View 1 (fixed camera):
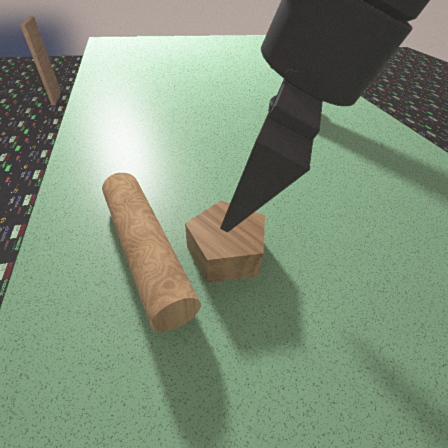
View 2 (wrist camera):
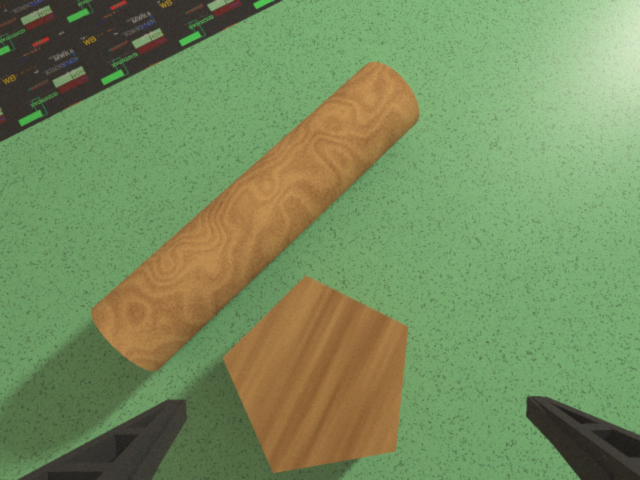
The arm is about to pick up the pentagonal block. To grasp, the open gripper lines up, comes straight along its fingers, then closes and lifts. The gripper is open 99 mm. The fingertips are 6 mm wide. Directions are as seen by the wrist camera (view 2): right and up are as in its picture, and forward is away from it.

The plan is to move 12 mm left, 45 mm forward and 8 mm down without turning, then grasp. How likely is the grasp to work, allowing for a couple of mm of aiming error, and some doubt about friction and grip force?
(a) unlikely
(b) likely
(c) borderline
c

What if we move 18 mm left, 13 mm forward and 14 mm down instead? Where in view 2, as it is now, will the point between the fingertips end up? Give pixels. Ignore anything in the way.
(295, 435)
